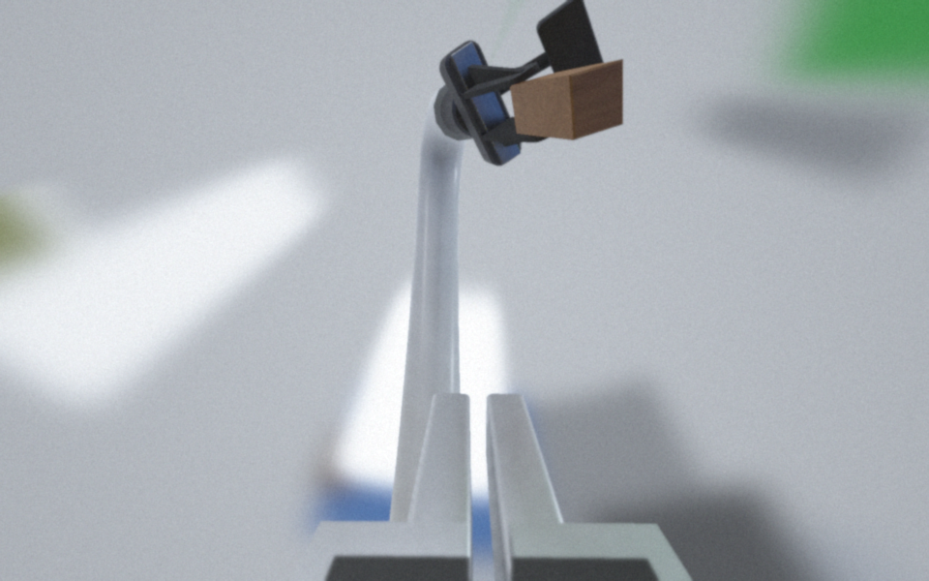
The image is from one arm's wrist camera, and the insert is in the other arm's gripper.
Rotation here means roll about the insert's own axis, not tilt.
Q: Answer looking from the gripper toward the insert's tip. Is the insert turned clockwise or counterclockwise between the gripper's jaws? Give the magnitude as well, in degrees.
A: 16° counterclockwise
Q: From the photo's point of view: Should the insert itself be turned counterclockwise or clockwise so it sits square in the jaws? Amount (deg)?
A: 16° counterclockwise
